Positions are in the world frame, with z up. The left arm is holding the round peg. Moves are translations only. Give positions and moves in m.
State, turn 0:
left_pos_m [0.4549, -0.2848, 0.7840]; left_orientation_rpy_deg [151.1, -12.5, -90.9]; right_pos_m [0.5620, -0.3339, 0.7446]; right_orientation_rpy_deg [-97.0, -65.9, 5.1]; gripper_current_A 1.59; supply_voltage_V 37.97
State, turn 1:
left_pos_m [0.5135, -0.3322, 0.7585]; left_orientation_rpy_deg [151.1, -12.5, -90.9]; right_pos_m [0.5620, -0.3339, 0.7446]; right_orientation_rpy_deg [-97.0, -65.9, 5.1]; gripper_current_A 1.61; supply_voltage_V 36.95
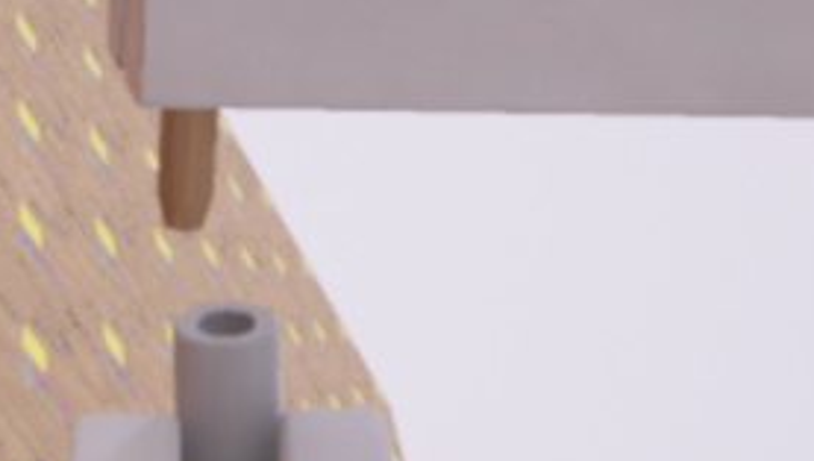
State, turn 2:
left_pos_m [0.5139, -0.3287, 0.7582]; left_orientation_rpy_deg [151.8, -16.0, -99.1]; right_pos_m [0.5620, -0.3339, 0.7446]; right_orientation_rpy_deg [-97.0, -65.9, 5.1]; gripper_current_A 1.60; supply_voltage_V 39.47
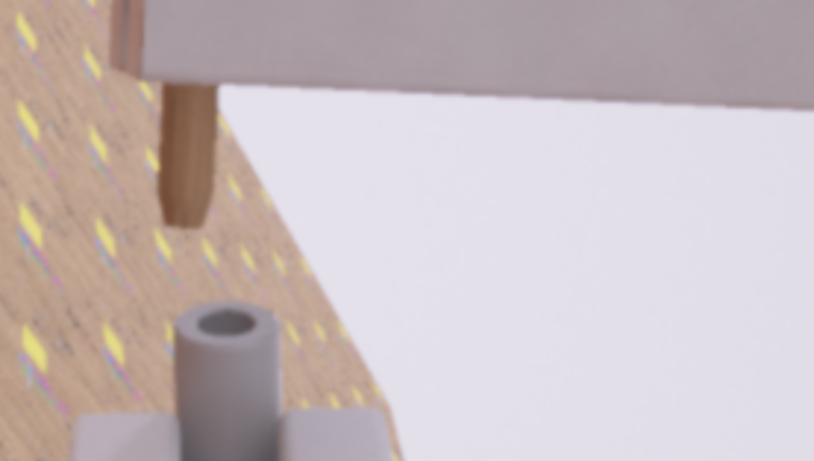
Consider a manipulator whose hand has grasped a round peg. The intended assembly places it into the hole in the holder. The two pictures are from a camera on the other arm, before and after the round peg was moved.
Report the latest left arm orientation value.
[151.8, -16.0, -99.1]
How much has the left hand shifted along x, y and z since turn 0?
[0.0590, -0.0439, -0.0258]
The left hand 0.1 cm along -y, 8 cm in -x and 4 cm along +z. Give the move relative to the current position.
[-0.0800, -0.0010, 0.0400]
